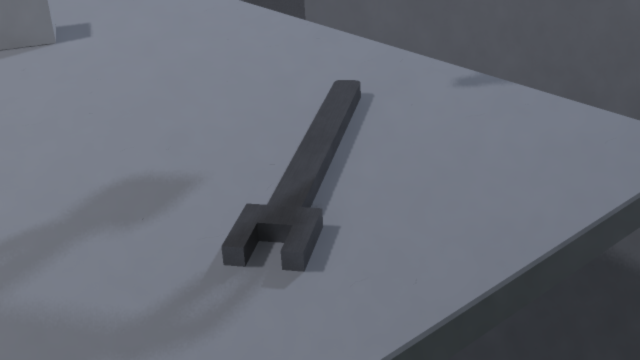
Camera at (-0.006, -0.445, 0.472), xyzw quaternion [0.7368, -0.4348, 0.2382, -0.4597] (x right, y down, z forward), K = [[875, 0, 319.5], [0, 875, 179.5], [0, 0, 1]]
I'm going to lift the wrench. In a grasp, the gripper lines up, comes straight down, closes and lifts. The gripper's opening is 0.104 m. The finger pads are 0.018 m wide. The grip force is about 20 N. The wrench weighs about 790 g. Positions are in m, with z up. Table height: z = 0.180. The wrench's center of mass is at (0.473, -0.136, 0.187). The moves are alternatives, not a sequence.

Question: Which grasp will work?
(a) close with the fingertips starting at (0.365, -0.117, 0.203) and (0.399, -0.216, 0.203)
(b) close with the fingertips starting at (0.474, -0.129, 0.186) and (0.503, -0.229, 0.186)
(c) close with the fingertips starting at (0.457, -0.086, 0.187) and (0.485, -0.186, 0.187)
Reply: (c)

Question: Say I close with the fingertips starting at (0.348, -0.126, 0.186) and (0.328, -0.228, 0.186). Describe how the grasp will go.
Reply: A finger catches its edge, and pushes it aside.

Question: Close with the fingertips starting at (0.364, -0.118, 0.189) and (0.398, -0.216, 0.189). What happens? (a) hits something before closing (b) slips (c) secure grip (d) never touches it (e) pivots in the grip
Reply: e

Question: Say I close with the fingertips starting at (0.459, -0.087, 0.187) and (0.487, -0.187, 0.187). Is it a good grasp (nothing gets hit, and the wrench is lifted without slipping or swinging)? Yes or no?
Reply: Yes

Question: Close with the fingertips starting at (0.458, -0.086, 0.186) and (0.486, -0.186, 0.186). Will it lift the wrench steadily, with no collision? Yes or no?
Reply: Yes

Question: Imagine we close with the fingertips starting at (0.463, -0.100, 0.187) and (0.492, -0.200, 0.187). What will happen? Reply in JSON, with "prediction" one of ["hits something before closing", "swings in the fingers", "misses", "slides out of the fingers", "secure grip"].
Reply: {"prediction": "secure grip"}

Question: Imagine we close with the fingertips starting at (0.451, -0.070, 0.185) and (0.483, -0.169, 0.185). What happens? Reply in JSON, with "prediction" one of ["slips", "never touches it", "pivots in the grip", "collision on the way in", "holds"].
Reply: {"prediction": "holds"}
